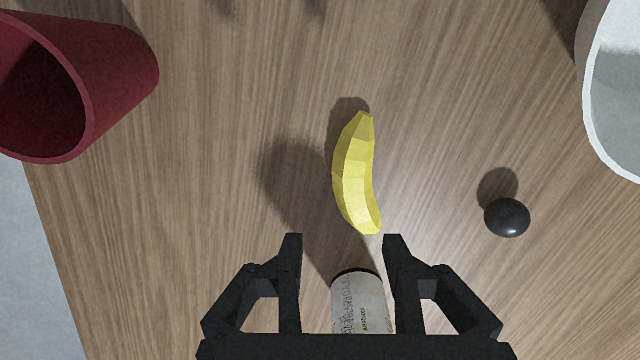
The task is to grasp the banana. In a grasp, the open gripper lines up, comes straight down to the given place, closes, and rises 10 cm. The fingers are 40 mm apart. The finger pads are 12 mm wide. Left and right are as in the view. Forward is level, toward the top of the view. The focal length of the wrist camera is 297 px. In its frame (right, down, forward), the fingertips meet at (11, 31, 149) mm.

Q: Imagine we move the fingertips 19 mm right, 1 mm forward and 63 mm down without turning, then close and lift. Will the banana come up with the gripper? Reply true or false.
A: false
